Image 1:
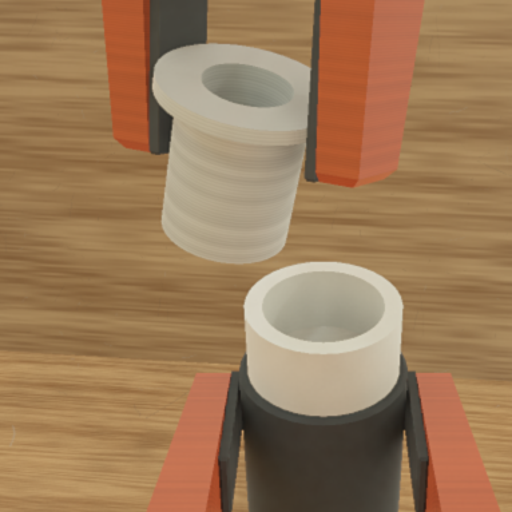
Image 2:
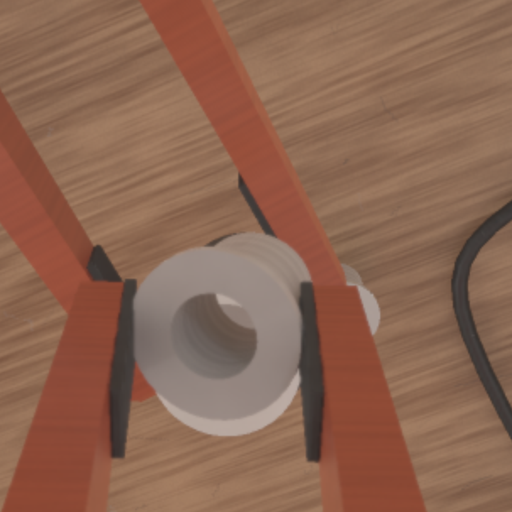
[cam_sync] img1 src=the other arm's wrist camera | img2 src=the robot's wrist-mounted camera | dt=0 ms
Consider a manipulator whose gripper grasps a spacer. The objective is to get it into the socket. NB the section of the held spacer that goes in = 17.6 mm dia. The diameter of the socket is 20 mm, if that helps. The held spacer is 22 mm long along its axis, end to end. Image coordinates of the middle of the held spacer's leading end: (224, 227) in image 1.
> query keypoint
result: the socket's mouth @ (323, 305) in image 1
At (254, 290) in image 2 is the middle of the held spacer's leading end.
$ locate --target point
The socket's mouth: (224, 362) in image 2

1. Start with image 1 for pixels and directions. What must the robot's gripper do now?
Tilt the spacer's rear end 11° to the left, pivoting on its leading end. Move the spacer 14.5 mm to the right and 11.1 mm away from the viewer. Then slide it straight in.
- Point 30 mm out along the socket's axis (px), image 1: (323, 135)
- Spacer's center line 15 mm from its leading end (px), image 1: (240, 131)
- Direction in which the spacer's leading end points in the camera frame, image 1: [-0.20, 0.75, 0.63]
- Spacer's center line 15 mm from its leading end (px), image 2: (226, 321)
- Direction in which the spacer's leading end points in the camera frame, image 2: [0.30, -0.29, 0.91]
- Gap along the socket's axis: 21.8 mm
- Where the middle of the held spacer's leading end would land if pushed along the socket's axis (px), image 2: (264, 262)
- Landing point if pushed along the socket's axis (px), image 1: (233, 349)
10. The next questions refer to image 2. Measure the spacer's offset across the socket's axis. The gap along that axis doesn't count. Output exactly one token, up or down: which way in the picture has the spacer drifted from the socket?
up
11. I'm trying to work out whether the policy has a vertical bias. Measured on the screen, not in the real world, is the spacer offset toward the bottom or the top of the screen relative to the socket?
Top
